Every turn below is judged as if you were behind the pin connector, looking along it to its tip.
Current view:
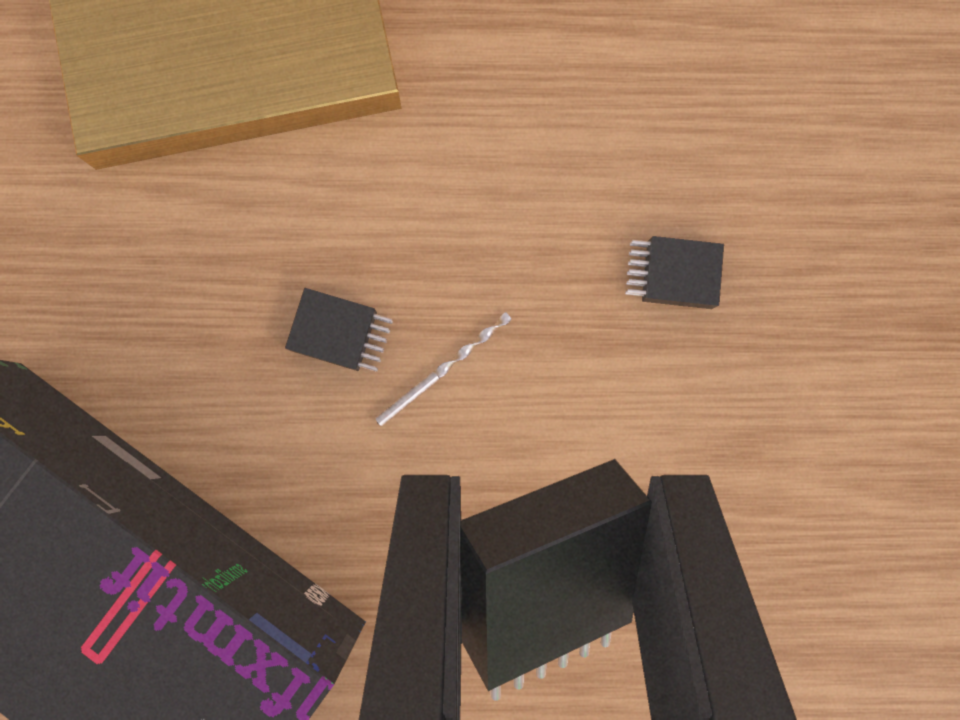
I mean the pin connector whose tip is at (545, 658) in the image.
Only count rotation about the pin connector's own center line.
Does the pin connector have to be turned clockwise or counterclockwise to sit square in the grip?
clockwise

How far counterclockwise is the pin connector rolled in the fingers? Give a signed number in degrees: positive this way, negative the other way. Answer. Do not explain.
26
